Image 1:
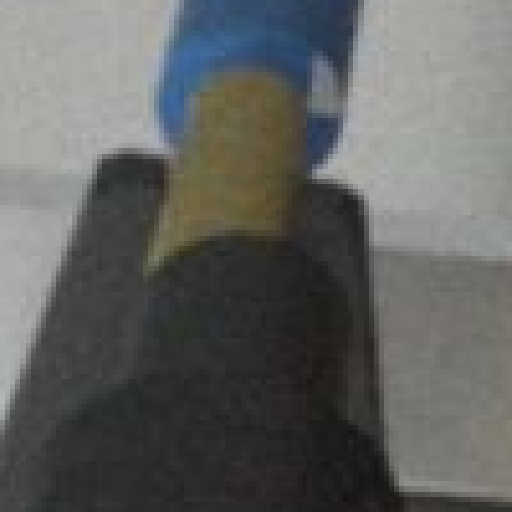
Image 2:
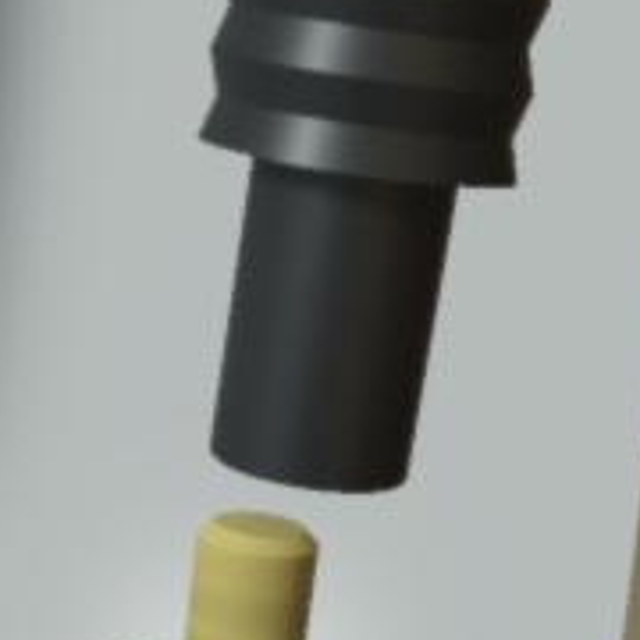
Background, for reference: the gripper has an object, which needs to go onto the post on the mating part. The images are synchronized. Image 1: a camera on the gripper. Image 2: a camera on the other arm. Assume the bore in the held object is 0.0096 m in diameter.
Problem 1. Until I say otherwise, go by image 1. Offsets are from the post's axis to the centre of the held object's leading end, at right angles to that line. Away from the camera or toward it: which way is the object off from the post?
toward
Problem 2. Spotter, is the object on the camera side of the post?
Yes
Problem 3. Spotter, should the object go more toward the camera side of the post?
No
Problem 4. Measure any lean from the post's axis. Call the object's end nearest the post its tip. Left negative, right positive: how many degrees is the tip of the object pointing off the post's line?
-2°
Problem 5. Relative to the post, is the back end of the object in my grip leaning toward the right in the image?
Yes
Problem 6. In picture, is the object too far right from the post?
Yes
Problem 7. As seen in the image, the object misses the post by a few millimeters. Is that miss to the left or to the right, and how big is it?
To the right, 2.8 mm
